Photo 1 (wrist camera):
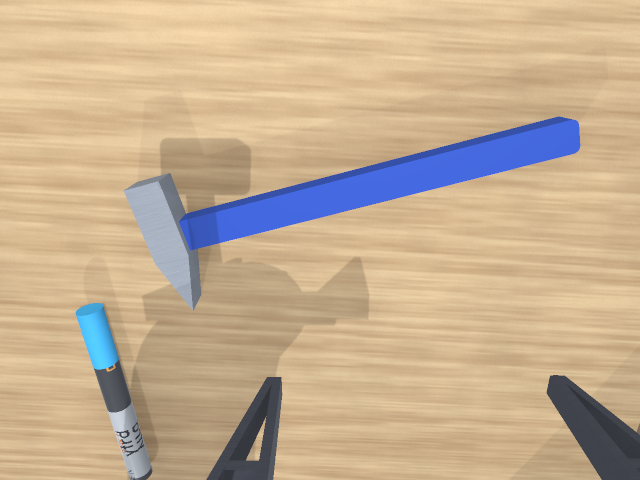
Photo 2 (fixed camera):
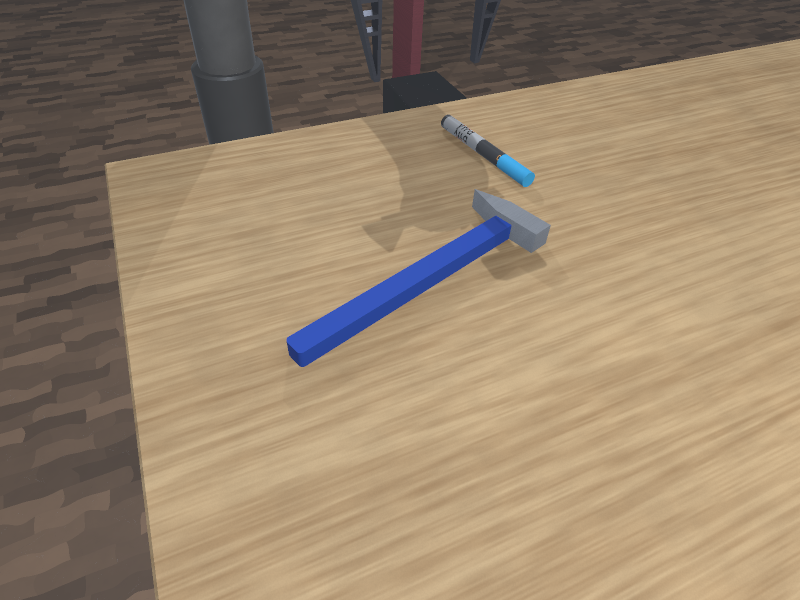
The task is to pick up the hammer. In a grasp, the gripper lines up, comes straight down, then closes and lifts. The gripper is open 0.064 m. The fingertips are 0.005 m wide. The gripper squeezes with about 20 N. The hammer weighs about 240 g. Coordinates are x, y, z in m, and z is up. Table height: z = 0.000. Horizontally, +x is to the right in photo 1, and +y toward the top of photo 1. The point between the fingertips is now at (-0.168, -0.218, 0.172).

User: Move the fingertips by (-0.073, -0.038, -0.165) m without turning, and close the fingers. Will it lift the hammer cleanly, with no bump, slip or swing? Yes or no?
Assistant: No

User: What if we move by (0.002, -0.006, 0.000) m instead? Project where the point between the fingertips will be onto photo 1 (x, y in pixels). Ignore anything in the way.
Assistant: (421, 406)
